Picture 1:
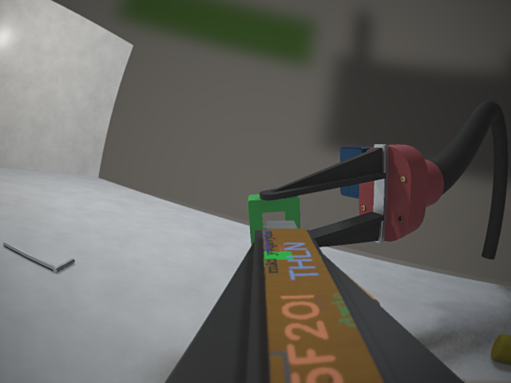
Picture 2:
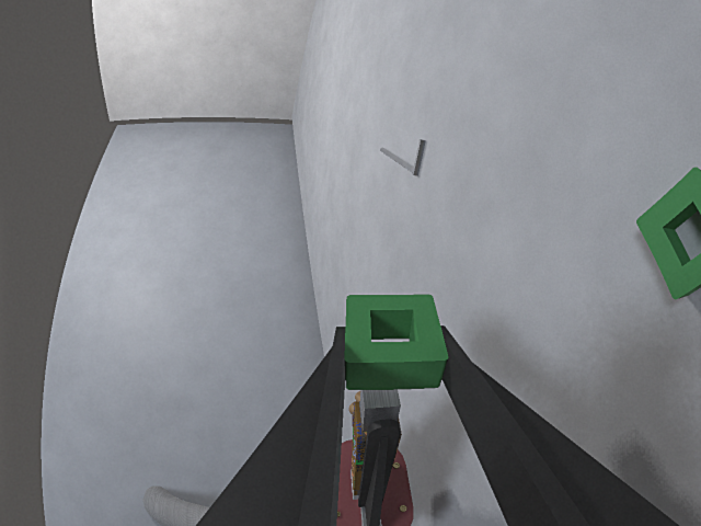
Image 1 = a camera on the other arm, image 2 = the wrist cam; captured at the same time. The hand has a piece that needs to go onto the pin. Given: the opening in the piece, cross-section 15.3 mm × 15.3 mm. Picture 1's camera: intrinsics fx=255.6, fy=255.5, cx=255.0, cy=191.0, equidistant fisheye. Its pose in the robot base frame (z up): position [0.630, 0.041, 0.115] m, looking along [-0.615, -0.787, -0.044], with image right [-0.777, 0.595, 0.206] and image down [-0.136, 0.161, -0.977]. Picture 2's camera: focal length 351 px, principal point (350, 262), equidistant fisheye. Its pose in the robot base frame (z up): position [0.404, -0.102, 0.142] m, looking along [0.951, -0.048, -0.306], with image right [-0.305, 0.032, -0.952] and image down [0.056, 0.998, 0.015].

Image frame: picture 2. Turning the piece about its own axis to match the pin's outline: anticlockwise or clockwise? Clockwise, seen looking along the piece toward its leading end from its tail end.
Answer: Anticlockwise

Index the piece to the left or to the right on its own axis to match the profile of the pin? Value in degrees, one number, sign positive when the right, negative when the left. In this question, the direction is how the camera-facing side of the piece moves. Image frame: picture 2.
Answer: 5

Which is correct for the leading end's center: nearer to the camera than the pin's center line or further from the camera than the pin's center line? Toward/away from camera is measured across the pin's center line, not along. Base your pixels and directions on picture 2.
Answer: Further

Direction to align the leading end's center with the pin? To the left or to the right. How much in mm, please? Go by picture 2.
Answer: 2 mm left

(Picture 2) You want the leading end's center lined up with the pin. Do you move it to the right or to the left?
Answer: Left

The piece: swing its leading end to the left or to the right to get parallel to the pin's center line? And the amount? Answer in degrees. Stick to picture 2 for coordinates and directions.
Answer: 1° left

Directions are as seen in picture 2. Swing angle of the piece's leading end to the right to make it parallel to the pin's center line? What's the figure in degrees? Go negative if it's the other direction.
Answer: -1
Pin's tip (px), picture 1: (279, 233)
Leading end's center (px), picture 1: (274, 223)
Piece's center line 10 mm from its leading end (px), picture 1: (274, 218)
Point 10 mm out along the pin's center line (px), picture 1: (278, 227)
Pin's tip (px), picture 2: (380, 392)
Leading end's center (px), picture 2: (390, 354)
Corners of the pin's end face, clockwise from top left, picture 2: (361, 379), (395, 377), (400, 405), (364, 408)
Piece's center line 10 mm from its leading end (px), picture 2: (392, 335)
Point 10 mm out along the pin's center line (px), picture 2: (382, 378)
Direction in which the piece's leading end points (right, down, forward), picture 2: [0.01, 0.83, 0.56]
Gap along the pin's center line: 23 mm
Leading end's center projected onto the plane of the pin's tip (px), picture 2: (385, 390)
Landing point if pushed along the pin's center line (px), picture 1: (277, 236)
